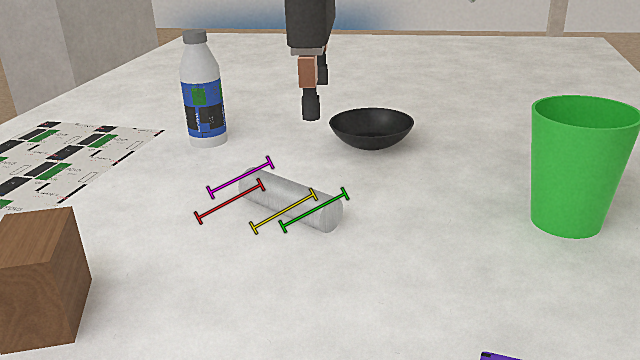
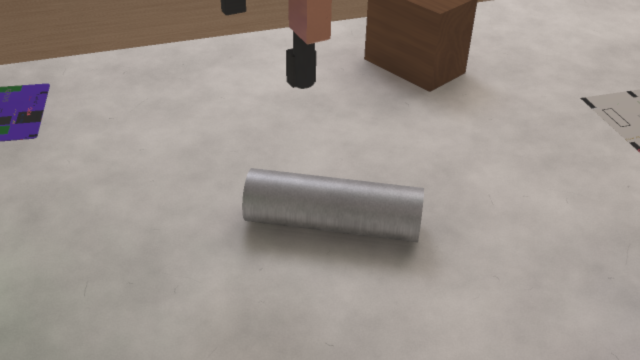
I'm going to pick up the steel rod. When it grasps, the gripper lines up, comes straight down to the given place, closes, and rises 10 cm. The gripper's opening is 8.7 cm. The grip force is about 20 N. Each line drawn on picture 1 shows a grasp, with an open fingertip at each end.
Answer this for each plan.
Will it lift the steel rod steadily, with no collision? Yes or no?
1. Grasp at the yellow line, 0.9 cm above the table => Yes
